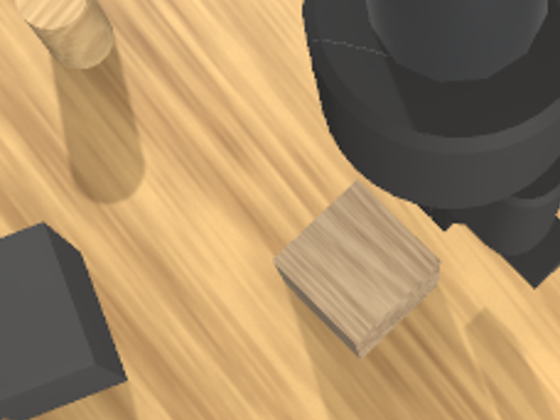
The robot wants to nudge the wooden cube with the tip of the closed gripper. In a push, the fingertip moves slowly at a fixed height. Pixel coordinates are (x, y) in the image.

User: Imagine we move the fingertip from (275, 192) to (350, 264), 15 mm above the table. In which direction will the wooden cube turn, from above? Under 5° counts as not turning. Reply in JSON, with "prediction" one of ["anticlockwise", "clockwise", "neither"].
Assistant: {"prediction": "neither"}
